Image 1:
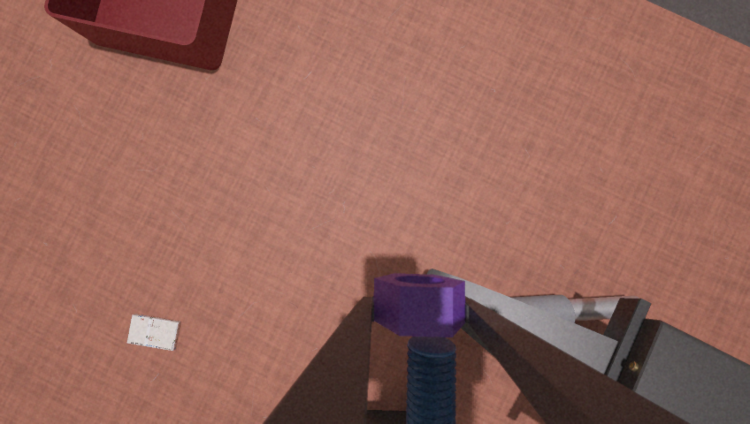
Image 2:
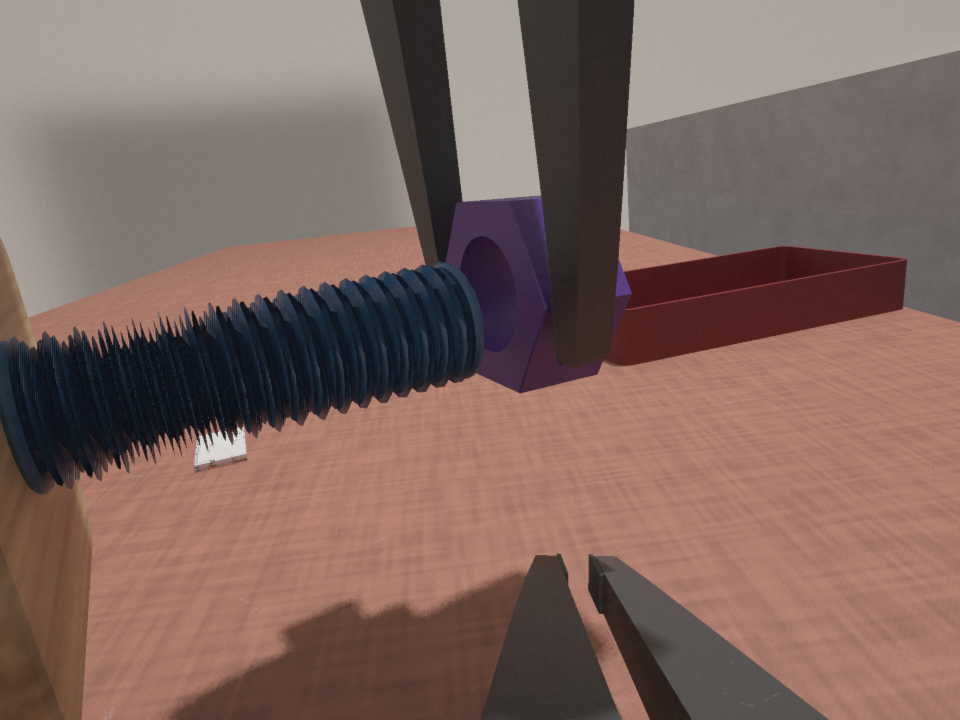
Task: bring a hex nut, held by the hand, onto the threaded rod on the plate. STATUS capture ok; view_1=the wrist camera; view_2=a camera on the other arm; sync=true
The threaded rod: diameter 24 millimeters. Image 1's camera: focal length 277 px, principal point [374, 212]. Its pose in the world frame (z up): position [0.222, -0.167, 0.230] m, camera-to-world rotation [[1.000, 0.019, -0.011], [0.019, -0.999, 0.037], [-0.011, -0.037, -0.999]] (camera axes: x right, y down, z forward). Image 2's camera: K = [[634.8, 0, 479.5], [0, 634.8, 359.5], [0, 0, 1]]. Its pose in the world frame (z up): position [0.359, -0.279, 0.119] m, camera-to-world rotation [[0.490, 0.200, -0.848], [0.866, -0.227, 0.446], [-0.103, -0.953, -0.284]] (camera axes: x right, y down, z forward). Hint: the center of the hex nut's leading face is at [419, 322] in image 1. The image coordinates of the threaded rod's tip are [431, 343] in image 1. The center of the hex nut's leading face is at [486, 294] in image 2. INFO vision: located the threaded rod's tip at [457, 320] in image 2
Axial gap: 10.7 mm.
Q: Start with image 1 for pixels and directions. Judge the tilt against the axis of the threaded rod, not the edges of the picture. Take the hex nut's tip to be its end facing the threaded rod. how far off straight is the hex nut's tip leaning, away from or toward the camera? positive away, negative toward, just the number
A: -2°
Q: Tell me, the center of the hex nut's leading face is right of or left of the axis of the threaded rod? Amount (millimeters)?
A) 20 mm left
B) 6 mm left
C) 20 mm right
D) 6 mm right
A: B
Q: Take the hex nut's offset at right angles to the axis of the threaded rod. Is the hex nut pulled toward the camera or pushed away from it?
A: pulled
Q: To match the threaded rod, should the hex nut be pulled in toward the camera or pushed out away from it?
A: Pushed out
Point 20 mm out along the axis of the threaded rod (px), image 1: [431, 301]
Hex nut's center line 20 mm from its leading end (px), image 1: [419, 280]
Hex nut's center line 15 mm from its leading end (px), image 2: [544, 285]
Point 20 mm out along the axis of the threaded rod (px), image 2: [540, 301]
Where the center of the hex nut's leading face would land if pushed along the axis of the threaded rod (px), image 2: [441, 304]
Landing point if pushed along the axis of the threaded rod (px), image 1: [418, 344]
